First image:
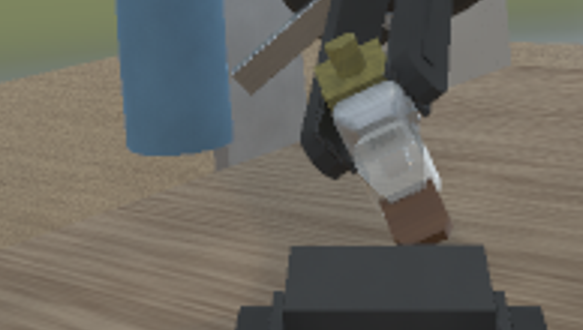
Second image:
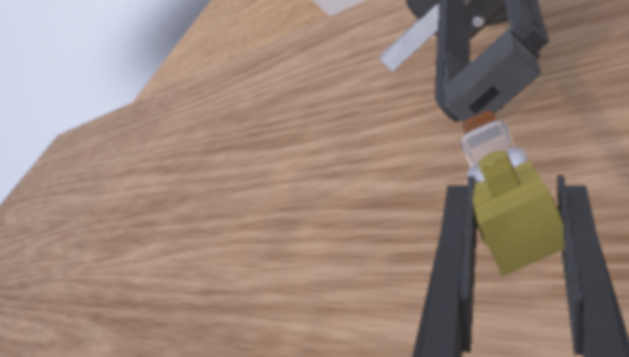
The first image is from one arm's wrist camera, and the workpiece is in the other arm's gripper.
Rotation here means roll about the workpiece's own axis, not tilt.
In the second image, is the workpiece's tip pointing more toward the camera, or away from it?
away
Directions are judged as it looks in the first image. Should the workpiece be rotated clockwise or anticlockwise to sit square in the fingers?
anticlockwise
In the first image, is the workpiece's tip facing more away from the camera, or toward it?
toward
